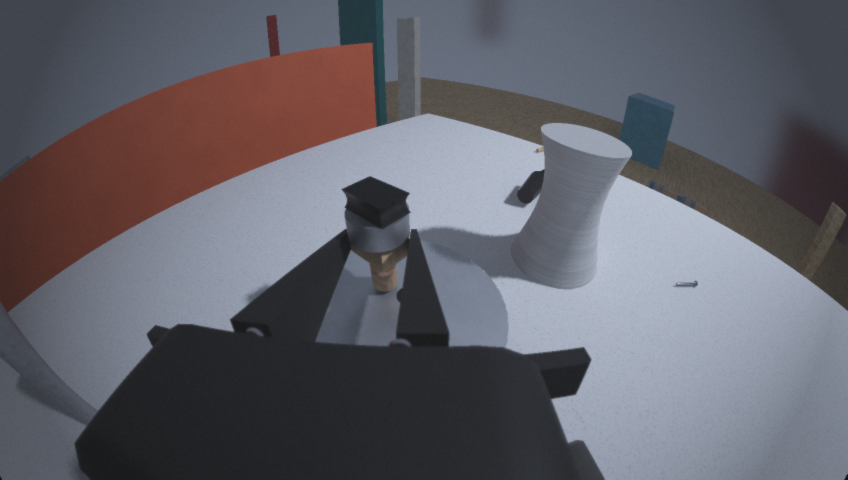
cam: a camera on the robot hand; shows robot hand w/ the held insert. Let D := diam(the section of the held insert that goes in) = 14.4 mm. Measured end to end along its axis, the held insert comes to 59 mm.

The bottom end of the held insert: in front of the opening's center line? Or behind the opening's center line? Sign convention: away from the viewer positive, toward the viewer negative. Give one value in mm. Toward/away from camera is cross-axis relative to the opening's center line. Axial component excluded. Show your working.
Bottom at [385, 282], opening at [409, 295]
Gap along the axis ≈ 2.7 mm
Pushed straight in, it lands at [385, 286]
Its miss has a component of 11.5 px away from the viewer
Scale that way ≈ 1.29 px/mm
Offset = 11.5 / 1.29 = 8.9 mm
Final answer: 8.9
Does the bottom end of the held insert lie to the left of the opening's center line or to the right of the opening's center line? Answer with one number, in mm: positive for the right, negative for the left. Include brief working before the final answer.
Bottom at [385, 282], opening at [409, 295]
Gap along the axis ≈ 2.7 mm
Pushed straight in, it lands at [385, 286]
Its miss has a component of 22.9 px to the left
Scale that way ≈ 1.77 px/mm
Offset = 22.9 / 1.77 = 12.9 mm
Final answer: -12.9
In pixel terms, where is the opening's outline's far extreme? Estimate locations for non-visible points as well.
[408, 286]
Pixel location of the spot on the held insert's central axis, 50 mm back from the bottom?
[376, 207]
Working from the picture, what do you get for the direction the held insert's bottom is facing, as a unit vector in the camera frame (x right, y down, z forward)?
[0.01, 0.81, 0.59]
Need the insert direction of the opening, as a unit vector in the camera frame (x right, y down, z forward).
[0.00, 0.81, 0.59]
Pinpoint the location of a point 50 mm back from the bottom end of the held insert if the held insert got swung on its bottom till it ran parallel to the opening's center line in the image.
[376, 207]
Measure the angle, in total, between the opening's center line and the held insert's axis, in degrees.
0°
